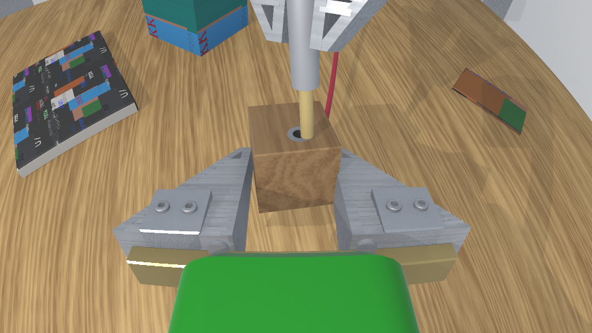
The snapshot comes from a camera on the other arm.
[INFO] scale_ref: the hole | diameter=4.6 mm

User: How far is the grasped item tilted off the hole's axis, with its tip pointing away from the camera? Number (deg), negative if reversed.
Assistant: 1
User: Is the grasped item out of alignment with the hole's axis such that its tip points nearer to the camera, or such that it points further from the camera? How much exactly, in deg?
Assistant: Further, 1°
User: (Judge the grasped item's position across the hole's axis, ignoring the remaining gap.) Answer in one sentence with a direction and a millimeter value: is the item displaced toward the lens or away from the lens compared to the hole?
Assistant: It is displaced 1.7 mm toward the lens.
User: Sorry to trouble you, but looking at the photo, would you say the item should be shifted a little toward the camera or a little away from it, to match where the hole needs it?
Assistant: away
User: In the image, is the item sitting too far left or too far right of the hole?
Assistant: Right
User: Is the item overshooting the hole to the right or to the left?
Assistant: right
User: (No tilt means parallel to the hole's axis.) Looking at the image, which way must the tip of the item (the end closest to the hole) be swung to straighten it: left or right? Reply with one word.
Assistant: left
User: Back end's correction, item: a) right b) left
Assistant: a
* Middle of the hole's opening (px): [300, 133]
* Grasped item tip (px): [307, 136]
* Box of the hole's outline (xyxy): [292, 129, 307, 138]
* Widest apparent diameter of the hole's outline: 15 px
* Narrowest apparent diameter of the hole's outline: 8 px
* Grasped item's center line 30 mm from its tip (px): [304, 43]
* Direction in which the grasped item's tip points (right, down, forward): [0.05, 0.74, 0.67]
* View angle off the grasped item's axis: 53°
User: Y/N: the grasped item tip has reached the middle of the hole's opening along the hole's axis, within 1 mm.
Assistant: Yes
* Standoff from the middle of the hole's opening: 0.2 mm
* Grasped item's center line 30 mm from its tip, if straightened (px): [311, 43]
